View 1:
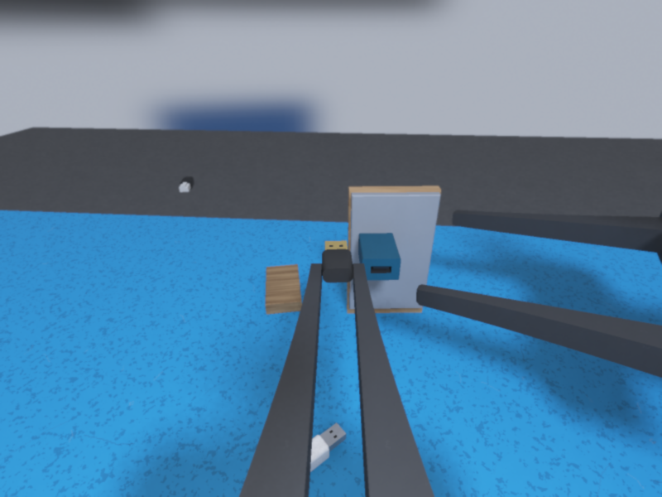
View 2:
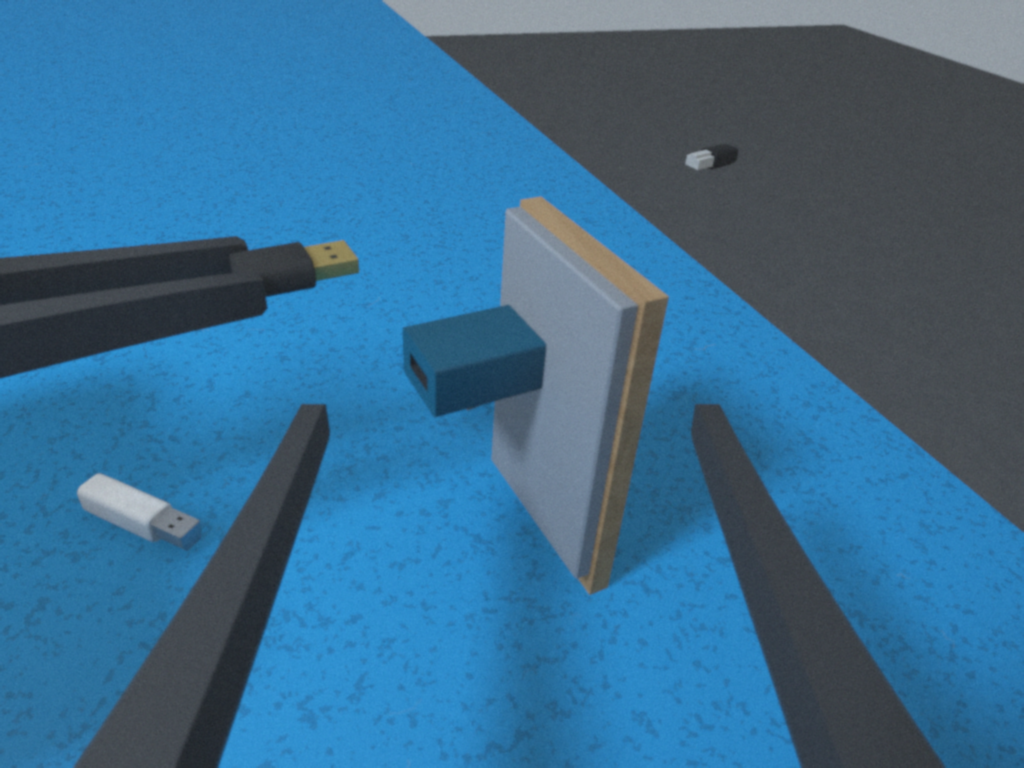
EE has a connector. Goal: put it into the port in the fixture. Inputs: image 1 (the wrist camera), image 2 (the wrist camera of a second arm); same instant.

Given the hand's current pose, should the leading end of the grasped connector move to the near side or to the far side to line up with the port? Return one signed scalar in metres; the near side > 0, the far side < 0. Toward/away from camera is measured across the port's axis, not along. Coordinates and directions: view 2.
0.0107

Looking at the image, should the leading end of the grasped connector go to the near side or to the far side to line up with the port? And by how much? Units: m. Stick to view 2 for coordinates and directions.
0.0107 m to the near side

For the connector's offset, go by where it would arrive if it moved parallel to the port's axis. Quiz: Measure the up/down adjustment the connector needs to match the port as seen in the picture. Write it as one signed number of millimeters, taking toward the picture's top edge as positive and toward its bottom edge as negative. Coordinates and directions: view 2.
-33.8 mm
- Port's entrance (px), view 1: (381, 269)
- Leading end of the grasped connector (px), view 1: (335, 244)
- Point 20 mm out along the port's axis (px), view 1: (385, 289)
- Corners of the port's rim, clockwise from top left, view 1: (370, 266), (391, 266), (391, 273), (370, 273)
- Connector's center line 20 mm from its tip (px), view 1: (337, 264)
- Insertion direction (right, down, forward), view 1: [-0.02, -0.52, 0.85]
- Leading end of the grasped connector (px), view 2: (351, 256)
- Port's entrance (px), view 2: (418, 371)
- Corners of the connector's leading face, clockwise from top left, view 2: (344, 239), (358, 258), (359, 273), (345, 254)
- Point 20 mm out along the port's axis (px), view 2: (345, 389)
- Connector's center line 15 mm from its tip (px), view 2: (296, 266)
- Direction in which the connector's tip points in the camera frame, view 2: [0.88, -0.24, 0.41]
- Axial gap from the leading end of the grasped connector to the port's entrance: 0.0080 m
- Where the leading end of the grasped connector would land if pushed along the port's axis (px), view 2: (380, 251)
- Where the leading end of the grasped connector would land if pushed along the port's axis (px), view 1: (335, 237)
